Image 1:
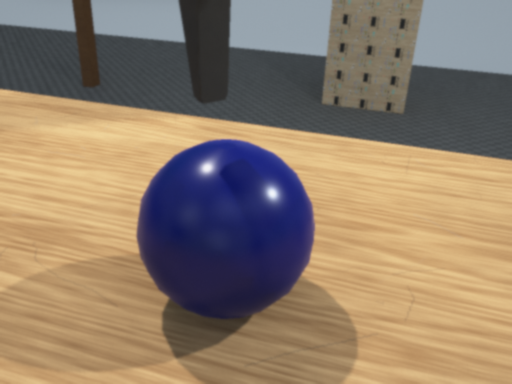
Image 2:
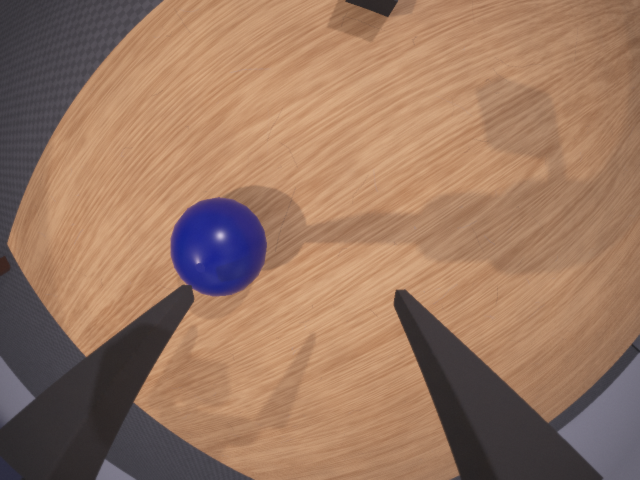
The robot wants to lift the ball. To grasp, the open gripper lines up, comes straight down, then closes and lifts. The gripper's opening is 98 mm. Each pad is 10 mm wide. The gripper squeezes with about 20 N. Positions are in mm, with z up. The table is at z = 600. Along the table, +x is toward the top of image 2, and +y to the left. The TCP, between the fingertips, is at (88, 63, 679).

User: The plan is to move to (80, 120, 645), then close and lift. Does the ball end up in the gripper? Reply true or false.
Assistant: false

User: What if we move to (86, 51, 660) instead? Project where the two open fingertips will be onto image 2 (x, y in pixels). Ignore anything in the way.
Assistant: (226, 279) and (406, 281)

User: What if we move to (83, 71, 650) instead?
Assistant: (199, 274) and (366, 278)

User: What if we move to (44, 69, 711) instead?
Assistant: (181, 396) and (382, 407)

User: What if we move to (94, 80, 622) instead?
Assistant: (201, 241) and (346, 243)

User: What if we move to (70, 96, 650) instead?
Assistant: (170, 291) and (323, 299)

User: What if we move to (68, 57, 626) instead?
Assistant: (235, 278) and (378, 280)

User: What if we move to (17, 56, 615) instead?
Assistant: (249, 329) and (371, 331)
